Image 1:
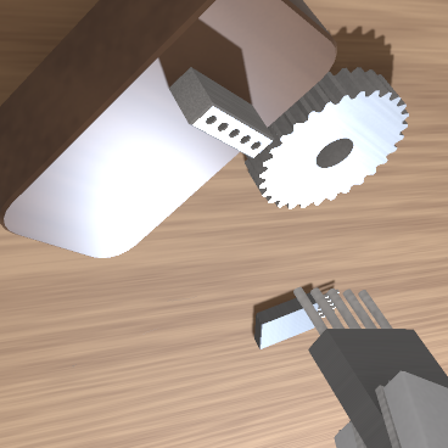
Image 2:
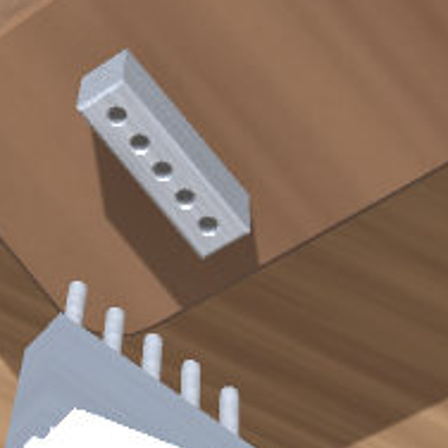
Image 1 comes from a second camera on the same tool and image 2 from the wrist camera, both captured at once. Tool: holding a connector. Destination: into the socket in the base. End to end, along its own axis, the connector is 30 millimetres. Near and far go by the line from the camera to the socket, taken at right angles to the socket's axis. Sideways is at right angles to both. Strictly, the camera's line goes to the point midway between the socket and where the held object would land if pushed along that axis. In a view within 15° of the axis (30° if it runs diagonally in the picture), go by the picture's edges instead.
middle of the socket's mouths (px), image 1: [234, 133]
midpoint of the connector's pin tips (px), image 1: [330, 291]
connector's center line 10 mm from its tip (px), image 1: [367, 346]
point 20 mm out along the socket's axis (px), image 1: [287, 220]
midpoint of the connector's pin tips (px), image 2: [153, 341]
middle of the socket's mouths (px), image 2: [162, 171]
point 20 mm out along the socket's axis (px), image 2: [157, 261]
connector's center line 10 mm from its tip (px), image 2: [147, 415]
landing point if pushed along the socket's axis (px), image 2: [163, 172]
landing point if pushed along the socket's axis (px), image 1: [234, 133]
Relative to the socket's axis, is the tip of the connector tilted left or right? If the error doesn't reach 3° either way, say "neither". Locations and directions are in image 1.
neither
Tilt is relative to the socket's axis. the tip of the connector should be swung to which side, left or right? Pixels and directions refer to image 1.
right
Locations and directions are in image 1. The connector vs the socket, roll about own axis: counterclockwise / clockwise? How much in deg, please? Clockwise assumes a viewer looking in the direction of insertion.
counterclockwise, 16°
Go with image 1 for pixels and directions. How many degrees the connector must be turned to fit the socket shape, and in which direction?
16° clockwise
